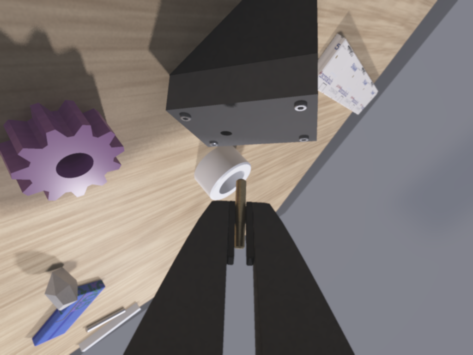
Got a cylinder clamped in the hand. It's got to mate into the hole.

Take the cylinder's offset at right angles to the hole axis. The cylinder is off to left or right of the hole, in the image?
Right
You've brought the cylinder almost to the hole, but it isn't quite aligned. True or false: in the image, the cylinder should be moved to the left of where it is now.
True
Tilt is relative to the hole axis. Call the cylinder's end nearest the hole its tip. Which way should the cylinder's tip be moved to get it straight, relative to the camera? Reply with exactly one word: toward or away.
toward
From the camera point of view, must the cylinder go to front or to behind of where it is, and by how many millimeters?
To behind, 5.8 mm
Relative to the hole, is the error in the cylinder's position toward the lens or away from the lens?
Toward the lens
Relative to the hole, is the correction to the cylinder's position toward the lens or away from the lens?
Away from the lens
